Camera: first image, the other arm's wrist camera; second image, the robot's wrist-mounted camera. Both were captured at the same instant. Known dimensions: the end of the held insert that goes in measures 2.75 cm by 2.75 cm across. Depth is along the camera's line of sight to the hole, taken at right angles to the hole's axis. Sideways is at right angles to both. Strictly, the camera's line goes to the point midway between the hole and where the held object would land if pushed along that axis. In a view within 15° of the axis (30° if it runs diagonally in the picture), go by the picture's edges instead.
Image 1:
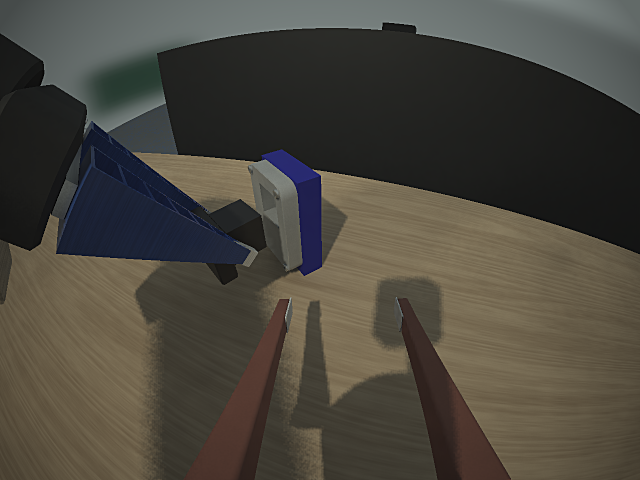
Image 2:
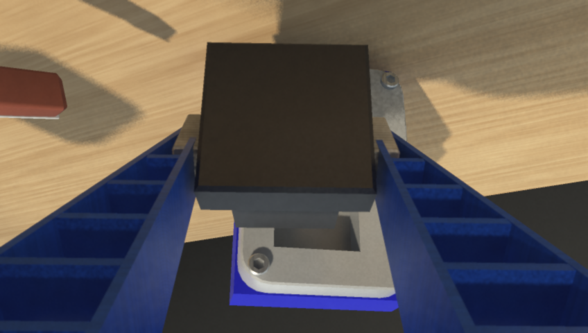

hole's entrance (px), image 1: (268, 205)
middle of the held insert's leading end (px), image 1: (253, 222)
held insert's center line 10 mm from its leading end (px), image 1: (241, 228)
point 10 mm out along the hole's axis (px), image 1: (257, 209)
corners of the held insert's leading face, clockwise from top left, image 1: (240, 198), (261, 215), (266, 246), (246, 229)
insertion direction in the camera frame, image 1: [0.83, -0.38, 0.41]
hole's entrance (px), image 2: (317, 207)
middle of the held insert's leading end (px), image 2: (285, 182)
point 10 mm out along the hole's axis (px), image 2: (323, 196)
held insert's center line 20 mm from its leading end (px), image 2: (286, 152)
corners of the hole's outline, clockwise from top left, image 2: (275, 165), (356, 171), (360, 251), (273, 246)
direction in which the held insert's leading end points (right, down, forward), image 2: [-0.02, 0.42, 0.91]
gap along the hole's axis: 18.8 mm
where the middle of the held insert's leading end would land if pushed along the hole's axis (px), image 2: (276, 205)
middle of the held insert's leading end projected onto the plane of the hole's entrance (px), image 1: (276, 213)
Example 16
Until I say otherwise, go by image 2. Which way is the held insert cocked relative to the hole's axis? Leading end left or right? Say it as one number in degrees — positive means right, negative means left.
8
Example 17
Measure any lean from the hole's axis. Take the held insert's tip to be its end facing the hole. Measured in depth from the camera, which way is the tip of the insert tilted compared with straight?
Away from the camera
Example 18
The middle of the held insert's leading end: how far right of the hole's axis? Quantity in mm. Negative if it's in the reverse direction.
-12.0
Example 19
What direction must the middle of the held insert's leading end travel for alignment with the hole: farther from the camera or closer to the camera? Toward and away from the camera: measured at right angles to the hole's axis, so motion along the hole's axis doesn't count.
farther
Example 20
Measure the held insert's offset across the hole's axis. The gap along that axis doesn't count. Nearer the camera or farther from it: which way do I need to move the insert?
Farther from it.
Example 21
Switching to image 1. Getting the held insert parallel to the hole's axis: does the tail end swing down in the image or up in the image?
up
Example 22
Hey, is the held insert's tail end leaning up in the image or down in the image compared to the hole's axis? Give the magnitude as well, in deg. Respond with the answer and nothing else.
5 degrees down
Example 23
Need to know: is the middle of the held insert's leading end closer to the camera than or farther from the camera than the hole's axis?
closer
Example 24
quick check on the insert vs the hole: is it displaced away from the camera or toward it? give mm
toward the camera, 10.8 mm
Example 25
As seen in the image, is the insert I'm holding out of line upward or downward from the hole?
downward
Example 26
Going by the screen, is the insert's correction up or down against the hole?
The correction is up on the screen.
